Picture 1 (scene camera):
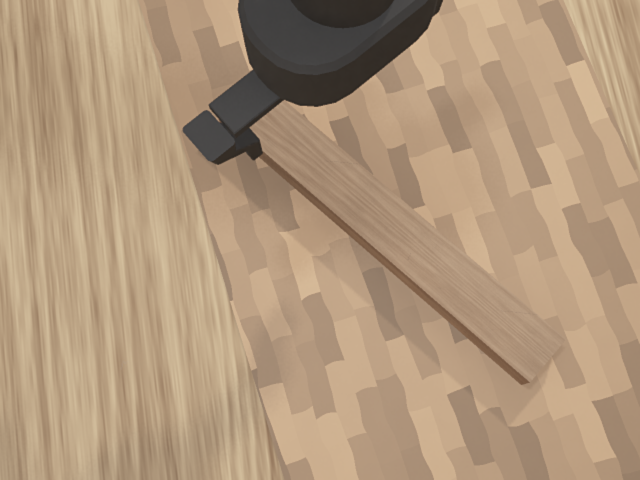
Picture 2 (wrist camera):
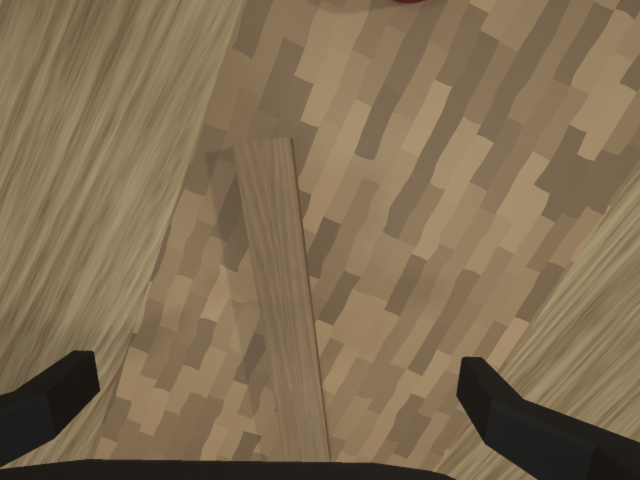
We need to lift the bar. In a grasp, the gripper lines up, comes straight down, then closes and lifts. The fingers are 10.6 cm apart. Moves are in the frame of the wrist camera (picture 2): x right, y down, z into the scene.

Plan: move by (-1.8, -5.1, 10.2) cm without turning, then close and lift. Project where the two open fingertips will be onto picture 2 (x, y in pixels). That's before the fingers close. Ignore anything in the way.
(183, 219) and (357, 223)

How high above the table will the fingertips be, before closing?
2.0 cm

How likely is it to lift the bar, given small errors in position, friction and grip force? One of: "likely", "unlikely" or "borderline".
borderline

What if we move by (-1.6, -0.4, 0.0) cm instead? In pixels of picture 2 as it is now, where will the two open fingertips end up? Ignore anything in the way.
(41, 357) and (403, 363)

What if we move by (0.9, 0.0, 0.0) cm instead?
(127, 371) and (488, 377)

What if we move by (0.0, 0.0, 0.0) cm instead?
(96, 372) and (459, 377)

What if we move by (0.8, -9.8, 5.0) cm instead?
(191, 106) and (428, 112)

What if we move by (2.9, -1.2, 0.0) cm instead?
(196, 331) and (556, 337)

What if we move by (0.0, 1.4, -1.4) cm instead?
(58, 450) and (482, 455)

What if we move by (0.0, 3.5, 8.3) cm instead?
(201, 373) and (394, 376)
